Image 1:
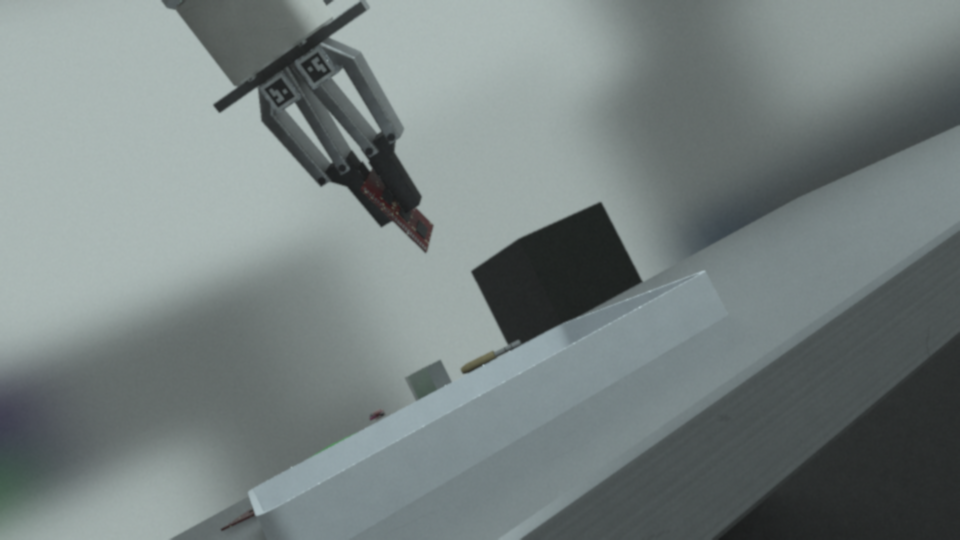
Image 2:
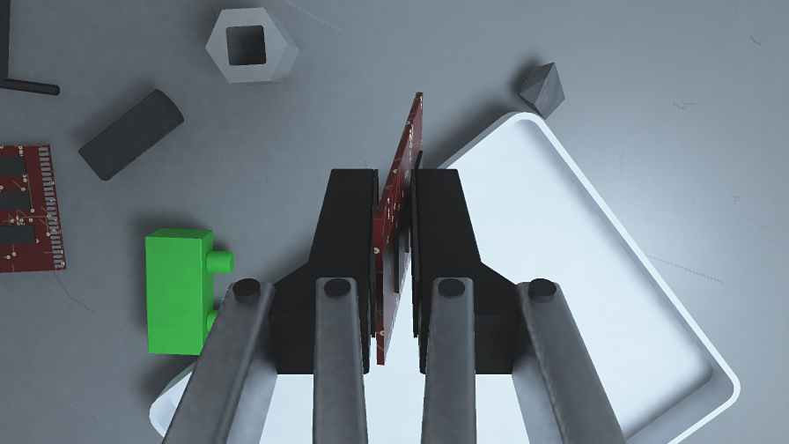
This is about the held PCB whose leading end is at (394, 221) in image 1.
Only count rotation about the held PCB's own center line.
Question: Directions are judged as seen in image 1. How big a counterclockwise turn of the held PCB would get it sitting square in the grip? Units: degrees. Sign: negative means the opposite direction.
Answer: -10.0
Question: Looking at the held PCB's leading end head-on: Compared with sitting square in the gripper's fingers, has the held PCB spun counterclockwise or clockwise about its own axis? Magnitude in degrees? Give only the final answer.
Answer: counterclockwise, 10.0°
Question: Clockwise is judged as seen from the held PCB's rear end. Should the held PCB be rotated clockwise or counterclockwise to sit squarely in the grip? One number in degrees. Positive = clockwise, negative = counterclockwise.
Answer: -10.0
